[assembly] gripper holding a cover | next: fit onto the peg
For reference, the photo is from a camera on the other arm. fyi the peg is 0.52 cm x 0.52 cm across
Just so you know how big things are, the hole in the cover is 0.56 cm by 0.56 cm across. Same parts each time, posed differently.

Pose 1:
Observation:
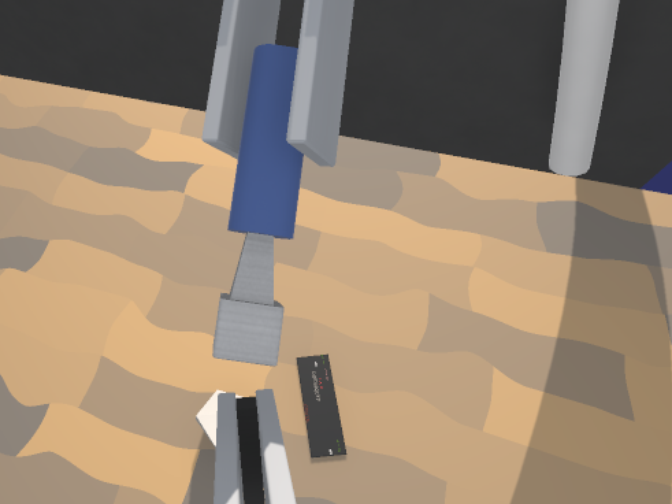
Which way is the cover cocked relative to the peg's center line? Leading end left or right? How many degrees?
left, 13°

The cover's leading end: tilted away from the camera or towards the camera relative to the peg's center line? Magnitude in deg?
towards, 13°

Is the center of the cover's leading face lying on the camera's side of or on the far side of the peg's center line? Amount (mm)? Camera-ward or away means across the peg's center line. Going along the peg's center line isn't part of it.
camera's side, 9.7 mm

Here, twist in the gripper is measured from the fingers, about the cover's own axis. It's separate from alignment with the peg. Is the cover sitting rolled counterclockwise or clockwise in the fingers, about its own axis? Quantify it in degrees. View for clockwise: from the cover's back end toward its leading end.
counterclockwise, 30°

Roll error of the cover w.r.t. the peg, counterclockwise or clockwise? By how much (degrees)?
0°
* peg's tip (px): x=246, y=402
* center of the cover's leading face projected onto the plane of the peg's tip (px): x=249, y=426

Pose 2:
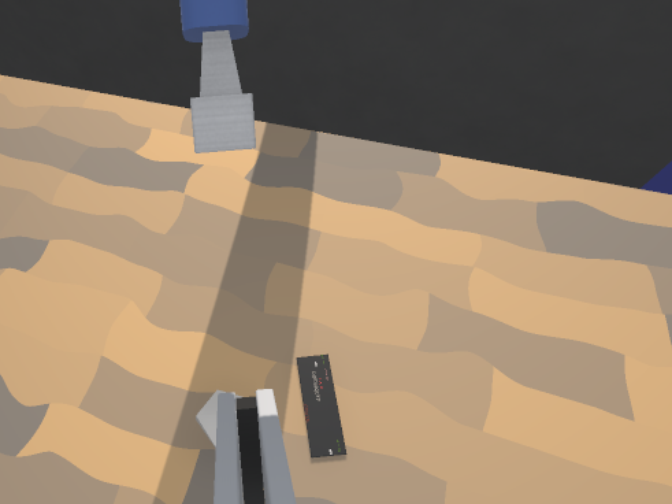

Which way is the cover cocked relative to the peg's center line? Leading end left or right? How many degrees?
0°

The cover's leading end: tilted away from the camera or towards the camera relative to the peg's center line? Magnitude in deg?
0°

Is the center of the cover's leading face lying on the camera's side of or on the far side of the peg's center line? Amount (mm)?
0.0 mm

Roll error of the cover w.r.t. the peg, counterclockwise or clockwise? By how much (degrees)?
0°
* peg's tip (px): x=246, y=402
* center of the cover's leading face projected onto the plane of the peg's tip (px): x=246, y=402

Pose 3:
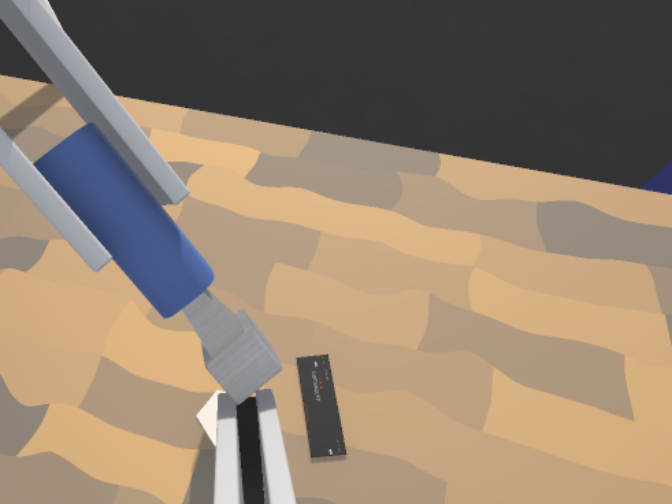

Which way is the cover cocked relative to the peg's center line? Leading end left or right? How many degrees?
right, 32°

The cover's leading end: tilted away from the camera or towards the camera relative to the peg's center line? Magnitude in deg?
away, 9°

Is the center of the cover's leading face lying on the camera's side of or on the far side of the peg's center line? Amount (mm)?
far side, 0.1 mm

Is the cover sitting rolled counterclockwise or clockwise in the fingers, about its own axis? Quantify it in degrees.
clockwise, 16°

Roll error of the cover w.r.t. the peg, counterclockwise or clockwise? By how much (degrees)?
counterclockwise, 7°
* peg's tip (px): x=246, y=402
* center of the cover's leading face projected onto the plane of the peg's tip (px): x=257, y=401

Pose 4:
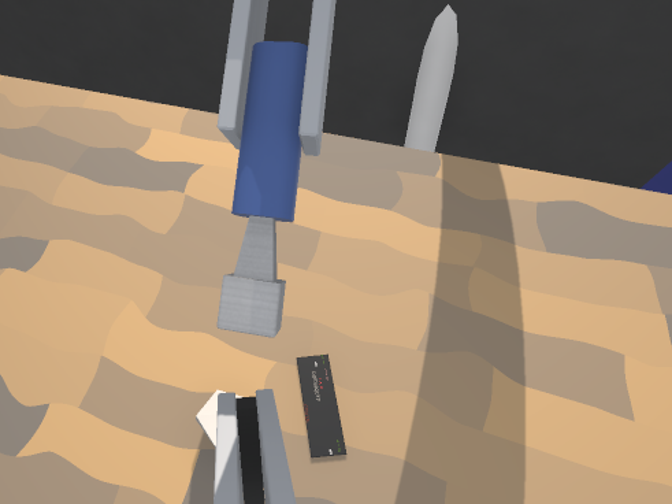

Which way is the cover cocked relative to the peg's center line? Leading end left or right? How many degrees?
left, 12°

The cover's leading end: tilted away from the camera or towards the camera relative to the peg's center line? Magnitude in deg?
towards, 12°

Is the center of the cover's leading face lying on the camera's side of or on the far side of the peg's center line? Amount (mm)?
camera's side, 0.7 mm

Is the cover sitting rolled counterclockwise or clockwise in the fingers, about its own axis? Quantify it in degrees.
0°

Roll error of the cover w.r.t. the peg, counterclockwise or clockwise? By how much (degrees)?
clockwise, 13°
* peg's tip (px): x=246, y=402
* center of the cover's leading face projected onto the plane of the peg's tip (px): x=255, y=403

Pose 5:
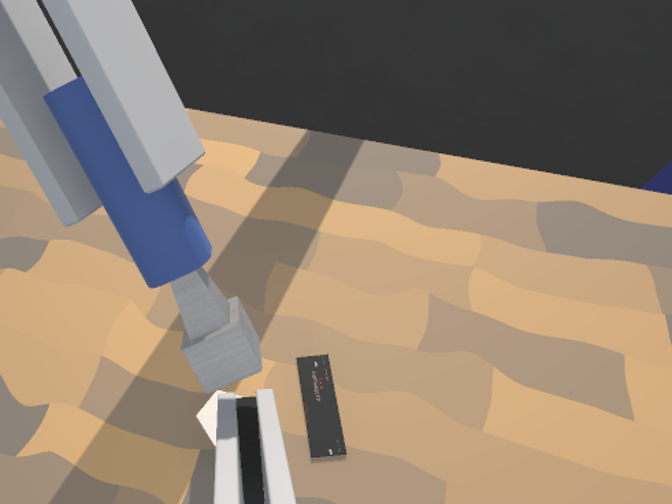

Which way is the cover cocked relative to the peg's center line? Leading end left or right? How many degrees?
right, 21°

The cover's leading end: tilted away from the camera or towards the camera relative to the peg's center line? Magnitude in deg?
away, 7°

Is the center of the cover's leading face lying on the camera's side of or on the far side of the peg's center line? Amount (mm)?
camera's side, 6.7 mm

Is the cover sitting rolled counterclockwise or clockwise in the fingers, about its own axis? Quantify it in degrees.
counterclockwise, 20°

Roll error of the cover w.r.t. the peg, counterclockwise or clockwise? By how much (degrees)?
clockwise, 2°
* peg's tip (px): x=246, y=402
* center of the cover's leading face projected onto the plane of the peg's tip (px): x=238, y=419

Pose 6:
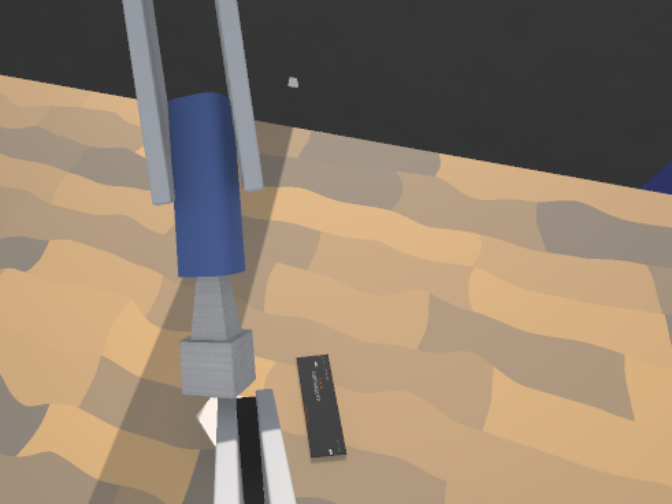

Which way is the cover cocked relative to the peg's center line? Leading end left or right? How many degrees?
left, 1°

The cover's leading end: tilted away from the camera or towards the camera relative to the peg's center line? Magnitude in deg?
towards, 10°

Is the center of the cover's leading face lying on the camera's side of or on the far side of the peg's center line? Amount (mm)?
camera's side, 2.2 mm

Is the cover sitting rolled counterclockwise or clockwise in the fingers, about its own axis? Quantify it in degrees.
clockwise, 24°

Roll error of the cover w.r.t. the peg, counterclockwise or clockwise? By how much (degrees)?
clockwise, 25°
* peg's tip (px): x=246, y=402
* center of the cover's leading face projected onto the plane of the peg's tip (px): x=222, y=410

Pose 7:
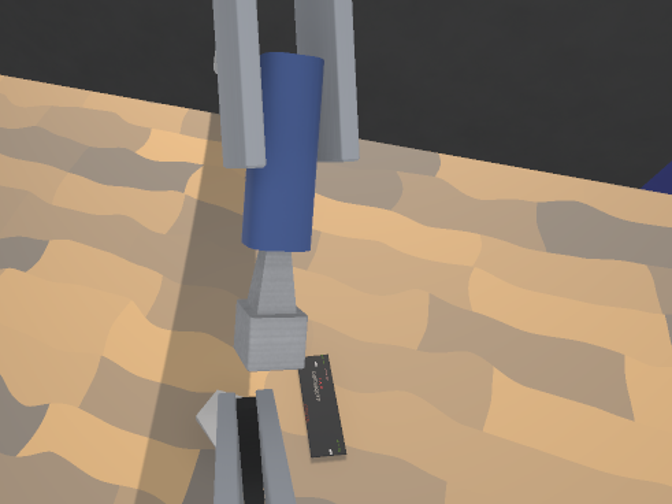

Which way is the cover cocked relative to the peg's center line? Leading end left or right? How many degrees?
left, 8°

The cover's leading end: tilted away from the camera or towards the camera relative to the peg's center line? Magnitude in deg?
towards, 2°

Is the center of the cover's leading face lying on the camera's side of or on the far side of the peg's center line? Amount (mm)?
camera's side, 2.8 mm

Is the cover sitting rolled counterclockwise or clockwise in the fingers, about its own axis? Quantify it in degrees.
0°

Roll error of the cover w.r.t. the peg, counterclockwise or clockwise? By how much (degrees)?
counterclockwise, 13°
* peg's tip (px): x=246, y=402
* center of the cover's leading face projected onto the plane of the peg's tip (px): x=271, y=407

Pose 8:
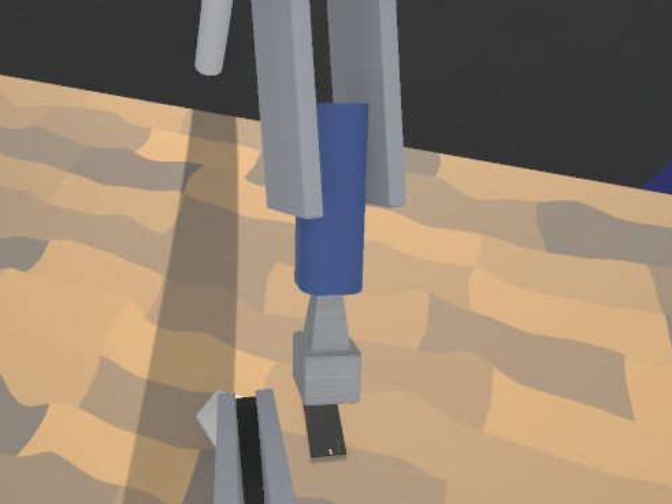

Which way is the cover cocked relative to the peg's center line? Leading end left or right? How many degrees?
left, 5°

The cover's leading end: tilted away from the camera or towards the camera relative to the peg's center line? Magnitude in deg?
away, 2°

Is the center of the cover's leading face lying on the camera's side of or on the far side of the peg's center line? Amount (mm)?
far side, 3.5 mm

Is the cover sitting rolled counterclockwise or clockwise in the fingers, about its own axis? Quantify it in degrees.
clockwise, 13°

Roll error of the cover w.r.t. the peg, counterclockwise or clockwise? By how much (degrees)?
counterclockwise, 4°
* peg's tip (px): x=246, y=402
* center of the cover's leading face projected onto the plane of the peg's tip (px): x=324, y=392
